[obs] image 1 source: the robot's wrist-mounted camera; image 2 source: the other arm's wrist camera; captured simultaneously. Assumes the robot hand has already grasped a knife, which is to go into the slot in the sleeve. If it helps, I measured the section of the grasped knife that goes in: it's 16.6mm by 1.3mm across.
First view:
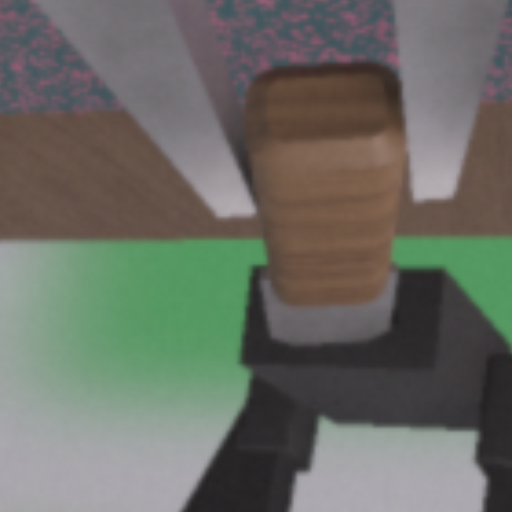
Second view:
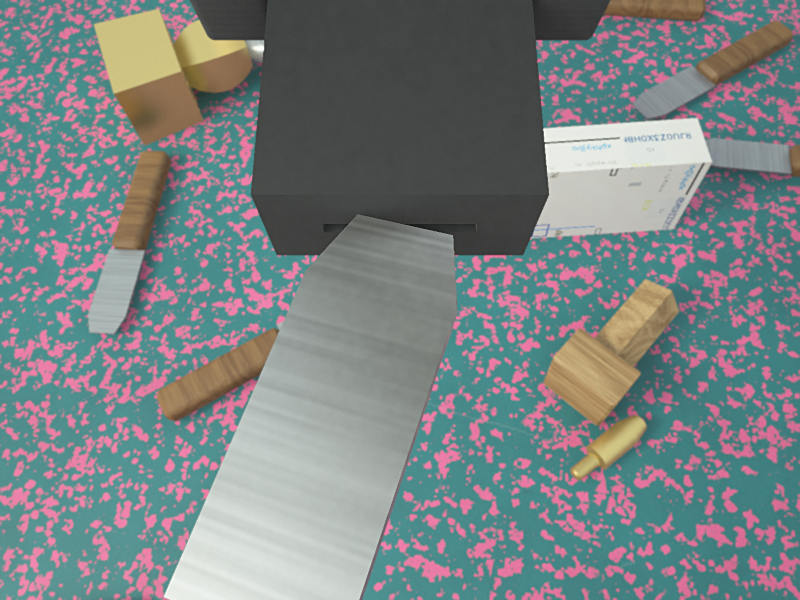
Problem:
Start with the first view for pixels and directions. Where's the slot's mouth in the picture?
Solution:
(340, 316)
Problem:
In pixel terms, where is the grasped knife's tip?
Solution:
(329, 340)
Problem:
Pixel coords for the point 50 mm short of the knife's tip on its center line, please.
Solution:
(328, 251)
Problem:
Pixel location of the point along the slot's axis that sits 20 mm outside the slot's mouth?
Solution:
(293, 277)
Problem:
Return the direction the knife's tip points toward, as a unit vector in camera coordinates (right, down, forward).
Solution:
[0.00, 0.21, 0.98]
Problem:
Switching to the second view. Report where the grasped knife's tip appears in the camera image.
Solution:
(404, 226)
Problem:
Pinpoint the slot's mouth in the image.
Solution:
(399, 228)
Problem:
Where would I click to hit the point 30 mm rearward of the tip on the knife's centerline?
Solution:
(298, 503)
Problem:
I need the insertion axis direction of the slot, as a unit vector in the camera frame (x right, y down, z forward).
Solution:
[0.00, -0.94, 0.34]
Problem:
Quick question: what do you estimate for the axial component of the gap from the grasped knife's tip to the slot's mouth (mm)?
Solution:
2 mm
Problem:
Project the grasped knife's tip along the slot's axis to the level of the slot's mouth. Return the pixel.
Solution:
(404, 210)
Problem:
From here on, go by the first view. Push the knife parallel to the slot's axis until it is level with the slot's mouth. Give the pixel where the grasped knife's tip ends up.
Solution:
(333, 344)
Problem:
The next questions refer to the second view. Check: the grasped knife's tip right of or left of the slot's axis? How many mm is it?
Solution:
Right, 1 mm
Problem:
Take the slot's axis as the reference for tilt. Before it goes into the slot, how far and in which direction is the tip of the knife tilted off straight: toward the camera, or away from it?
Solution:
2° away from the camera
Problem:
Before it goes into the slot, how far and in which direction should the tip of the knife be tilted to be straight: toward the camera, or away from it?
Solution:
2° toward the camera
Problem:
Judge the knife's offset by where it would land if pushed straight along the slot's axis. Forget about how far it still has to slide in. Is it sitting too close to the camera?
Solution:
Yes
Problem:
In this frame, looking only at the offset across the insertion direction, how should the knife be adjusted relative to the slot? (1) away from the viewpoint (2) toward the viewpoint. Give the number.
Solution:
1
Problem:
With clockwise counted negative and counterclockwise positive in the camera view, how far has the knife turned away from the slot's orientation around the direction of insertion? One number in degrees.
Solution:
+10°
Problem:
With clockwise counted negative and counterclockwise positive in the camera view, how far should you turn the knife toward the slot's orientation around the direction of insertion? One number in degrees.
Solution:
-10°
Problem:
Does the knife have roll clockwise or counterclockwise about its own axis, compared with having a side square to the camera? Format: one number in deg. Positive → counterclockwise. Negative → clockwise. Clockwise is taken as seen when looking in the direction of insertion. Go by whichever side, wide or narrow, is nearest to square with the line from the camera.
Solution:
19
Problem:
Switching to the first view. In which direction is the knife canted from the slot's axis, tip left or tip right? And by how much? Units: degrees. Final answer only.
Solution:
Left, 19 deg
